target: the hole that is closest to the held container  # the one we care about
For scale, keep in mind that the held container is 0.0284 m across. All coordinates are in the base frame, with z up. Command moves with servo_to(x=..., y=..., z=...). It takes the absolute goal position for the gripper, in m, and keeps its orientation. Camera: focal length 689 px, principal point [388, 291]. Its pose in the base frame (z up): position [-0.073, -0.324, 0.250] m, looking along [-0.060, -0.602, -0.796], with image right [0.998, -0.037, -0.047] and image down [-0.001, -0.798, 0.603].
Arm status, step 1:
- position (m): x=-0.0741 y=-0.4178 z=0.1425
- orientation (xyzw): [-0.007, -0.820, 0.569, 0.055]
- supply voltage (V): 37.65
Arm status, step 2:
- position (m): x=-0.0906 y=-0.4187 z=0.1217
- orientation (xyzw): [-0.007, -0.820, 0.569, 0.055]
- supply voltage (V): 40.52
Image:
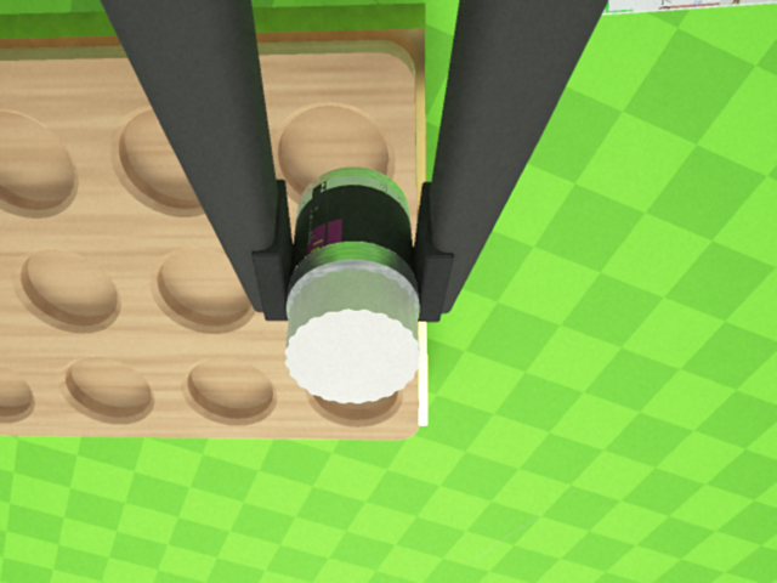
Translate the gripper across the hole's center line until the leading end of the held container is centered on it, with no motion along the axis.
servo_to(x=-0.0998, y=-0.4206, z=0.1217)
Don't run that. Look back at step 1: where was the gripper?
x=-0.0741 y=-0.4178 z=0.1425
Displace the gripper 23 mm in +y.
servo_to(x=-0.0906, y=-0.3957, z=0.1217)
